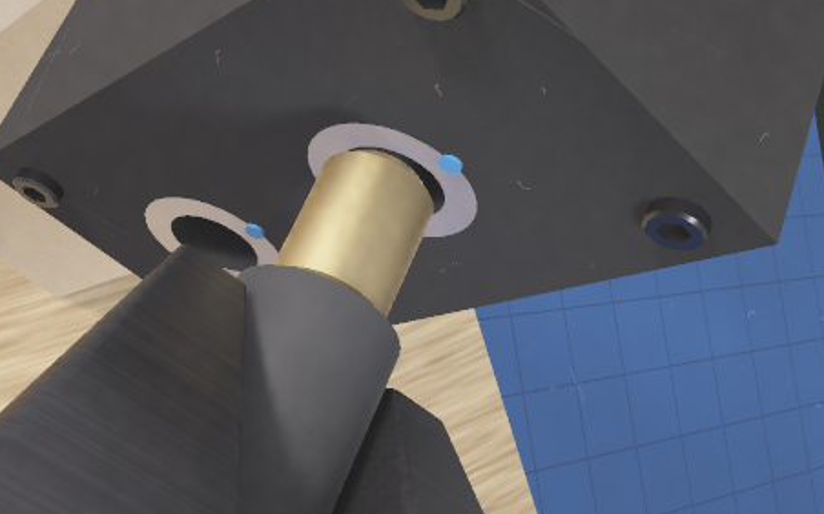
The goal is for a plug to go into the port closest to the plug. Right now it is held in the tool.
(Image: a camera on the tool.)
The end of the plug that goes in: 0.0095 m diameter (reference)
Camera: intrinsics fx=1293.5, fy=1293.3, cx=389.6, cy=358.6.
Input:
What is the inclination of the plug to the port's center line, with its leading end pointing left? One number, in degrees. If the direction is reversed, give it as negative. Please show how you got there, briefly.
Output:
Leading end at (383, 178)
20 mm back along its center line: (284, 386)
If it were straight, that would be at (289, 392)
The difference has a component of 6.2 px left
At about 13.68 px/mm, that's 6.2 / 13.68 = 0.5 mm
Its back end leans asin(0.5 / 20) = 1° that way, so its leading end points right
Answer: -1
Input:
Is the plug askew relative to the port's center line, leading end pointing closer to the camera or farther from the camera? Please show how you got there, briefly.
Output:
If it were straight, the plug would be seen about 59° from end-on
It's seen about 57° from end-on
Its back end leans 59 - 57 = 2° closer to the camera, so its leading end points farther from the camera
Answer: farther
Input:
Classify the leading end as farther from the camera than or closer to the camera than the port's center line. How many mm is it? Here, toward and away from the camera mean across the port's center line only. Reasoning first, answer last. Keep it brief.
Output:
Leading end at (383, 178), port at (391, 182)
Gap along the axis ≈ 4.4 mm
Pushed straight in, it lands at (402, 134)
Its miss has a component of 48.3 px closer to the camera
Scale that way ≈ 6.43 px/mm
Offset = 48.3 / 6.43 = 7.5 mm
Answer: 7.5 mm closer
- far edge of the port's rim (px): (380, 208)
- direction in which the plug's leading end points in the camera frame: [0.36, -0.82, 0.44]
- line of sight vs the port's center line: 59°
